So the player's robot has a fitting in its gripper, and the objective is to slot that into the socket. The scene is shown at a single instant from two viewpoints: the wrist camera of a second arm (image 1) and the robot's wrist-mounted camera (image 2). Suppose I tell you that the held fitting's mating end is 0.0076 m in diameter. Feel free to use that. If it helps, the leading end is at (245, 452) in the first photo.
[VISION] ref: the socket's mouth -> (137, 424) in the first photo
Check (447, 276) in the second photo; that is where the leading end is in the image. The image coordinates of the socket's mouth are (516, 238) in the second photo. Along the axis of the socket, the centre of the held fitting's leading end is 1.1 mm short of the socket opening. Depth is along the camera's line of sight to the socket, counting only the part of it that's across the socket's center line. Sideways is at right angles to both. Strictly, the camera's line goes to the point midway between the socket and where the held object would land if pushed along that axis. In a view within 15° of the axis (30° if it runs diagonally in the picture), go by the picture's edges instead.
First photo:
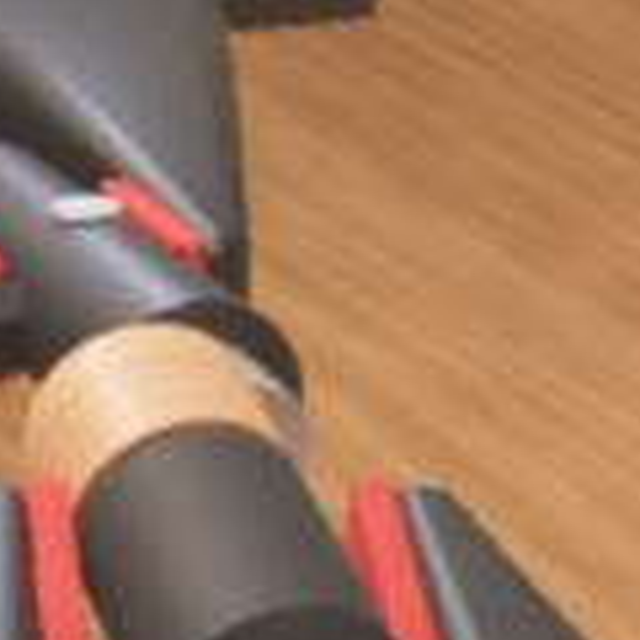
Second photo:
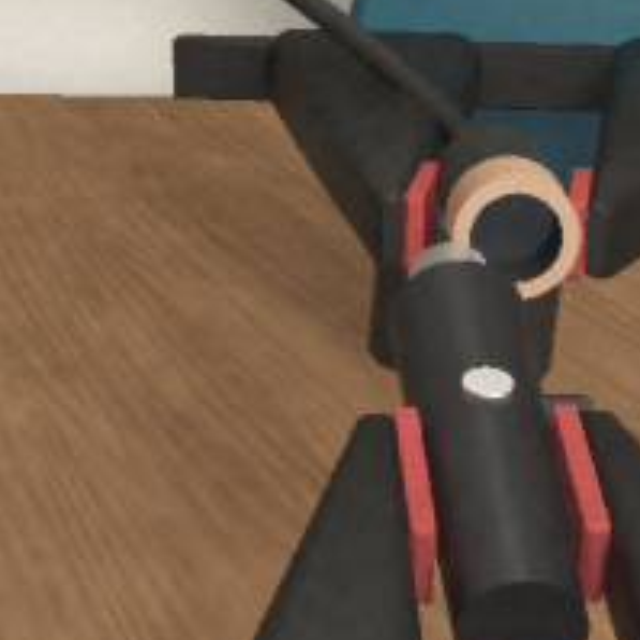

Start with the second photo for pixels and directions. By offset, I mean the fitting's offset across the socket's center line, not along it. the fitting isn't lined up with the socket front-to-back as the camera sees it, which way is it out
back, away from the camera
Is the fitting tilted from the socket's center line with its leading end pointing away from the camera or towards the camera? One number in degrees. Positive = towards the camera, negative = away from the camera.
14.5
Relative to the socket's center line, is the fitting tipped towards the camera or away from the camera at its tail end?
Away
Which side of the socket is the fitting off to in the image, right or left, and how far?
Left, 7.1 mm
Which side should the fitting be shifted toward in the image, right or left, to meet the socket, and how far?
Right, 7.1 mm
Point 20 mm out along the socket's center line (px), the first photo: (37, 226)
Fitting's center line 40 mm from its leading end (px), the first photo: (24, 245)
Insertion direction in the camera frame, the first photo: [0.19, 0.52, -0.83]
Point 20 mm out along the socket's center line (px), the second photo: (544, 303)
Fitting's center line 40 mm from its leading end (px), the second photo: (506, 557)
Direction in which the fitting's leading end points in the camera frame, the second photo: [0.00, -0.52, 0.85]
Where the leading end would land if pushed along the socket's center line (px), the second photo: (446, 273)
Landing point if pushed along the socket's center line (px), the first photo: (252, 464)
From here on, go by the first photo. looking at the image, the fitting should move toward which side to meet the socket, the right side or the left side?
the left side
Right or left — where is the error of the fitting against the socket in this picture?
Right
